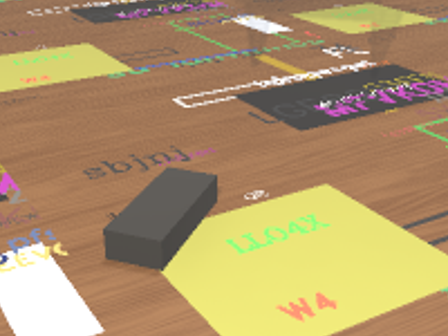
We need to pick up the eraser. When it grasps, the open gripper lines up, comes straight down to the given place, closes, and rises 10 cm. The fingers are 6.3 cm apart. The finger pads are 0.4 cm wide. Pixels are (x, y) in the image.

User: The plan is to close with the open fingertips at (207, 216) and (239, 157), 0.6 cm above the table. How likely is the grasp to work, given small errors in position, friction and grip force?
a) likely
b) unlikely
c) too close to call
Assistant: b
